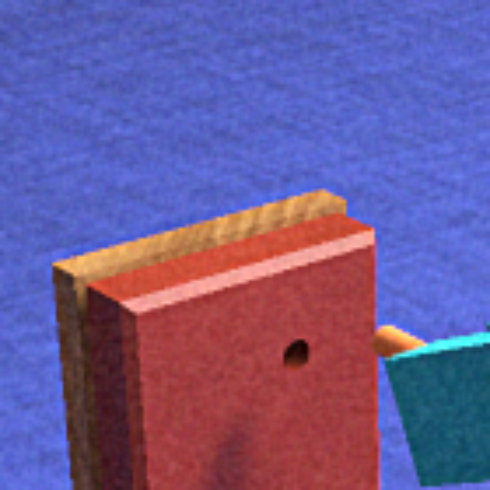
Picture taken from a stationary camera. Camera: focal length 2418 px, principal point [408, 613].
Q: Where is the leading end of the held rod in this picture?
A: [384, 340]
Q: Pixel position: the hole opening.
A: [296, 355]
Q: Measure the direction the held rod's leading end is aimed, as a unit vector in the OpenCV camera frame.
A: [-0.60, -0.38, 0.70]
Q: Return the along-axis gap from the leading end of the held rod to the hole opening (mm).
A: 24 mm
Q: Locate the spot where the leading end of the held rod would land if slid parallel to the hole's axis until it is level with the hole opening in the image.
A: [293, 295]
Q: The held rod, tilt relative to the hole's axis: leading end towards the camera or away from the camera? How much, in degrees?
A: Hard to tell from this view: probably between 21° towards and 18° away. I'd look again from closer, or from another side.
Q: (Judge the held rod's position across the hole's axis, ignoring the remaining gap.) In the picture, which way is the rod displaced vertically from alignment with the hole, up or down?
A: Up
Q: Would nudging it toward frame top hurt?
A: Yes
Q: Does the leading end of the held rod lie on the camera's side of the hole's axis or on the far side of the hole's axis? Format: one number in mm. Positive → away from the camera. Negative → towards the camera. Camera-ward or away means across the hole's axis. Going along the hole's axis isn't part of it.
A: -6
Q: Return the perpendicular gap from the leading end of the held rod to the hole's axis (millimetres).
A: 11 mm
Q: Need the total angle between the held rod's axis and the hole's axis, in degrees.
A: 2°
